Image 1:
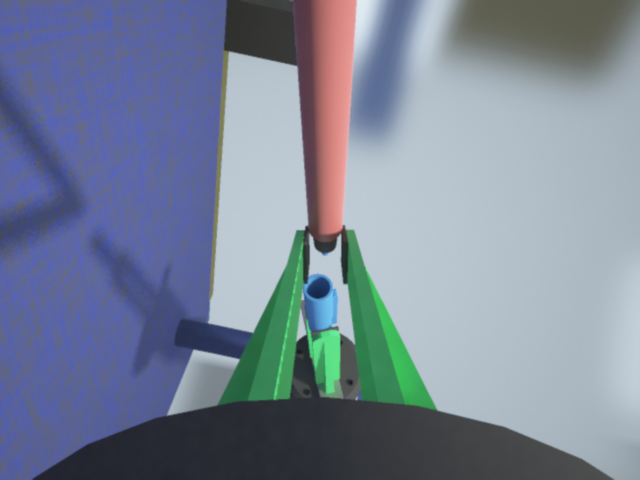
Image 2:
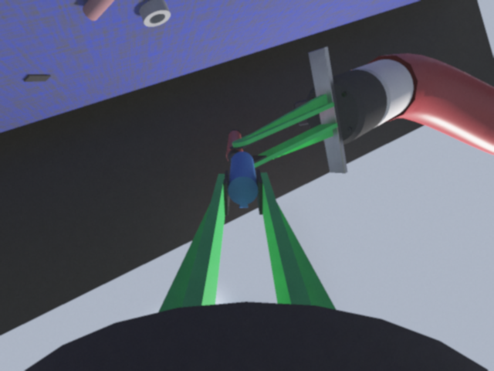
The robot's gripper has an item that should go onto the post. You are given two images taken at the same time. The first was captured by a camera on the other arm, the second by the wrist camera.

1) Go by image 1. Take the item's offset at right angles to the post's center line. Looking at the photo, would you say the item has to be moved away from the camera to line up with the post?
Yes

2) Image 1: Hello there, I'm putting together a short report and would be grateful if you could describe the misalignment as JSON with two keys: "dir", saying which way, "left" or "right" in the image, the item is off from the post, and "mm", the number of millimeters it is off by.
{"dir": "left", "mm": 3.7}
